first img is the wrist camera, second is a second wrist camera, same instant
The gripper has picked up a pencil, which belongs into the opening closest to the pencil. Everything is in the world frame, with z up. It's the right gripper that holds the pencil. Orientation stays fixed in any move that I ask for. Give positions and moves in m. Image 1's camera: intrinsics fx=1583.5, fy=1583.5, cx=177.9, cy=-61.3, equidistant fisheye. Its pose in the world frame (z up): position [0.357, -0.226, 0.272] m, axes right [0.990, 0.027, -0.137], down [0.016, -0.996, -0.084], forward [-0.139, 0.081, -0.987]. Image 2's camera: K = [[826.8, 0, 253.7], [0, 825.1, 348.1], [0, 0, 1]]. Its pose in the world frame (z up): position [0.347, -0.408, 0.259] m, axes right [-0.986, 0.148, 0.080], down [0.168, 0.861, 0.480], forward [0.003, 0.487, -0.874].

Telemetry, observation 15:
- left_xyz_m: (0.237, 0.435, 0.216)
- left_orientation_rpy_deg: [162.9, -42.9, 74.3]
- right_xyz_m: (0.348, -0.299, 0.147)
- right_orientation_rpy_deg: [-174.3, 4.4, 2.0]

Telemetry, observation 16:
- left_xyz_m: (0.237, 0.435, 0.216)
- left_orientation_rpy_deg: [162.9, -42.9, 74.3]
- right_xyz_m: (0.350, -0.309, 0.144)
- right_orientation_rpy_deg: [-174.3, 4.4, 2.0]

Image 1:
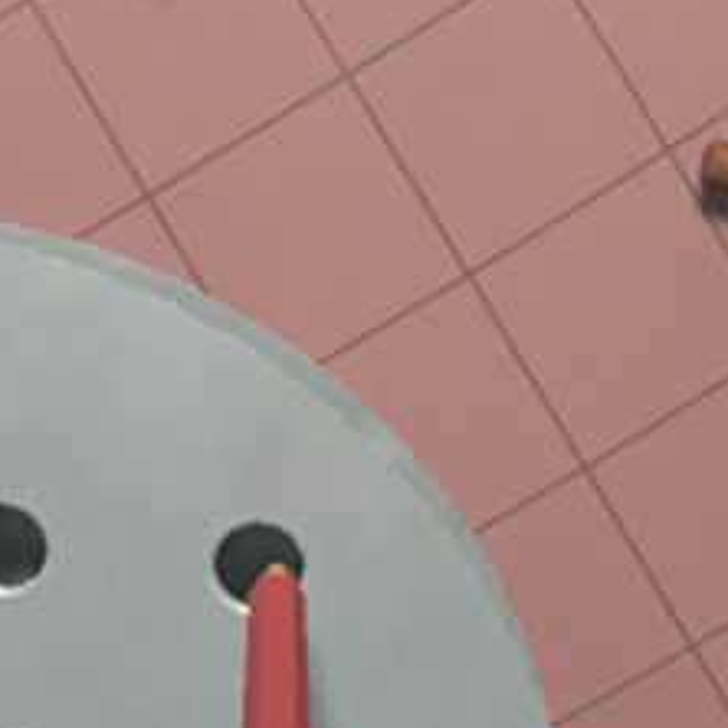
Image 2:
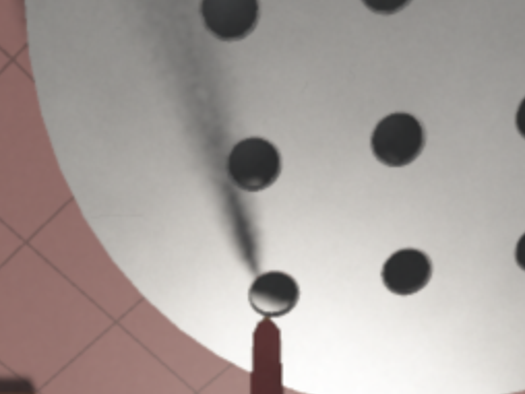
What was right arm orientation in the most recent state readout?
[-174.3, 4.4, 2.0]
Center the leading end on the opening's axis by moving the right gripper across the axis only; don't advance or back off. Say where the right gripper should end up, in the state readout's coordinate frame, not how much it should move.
(0.347, -0.312, 0.144)
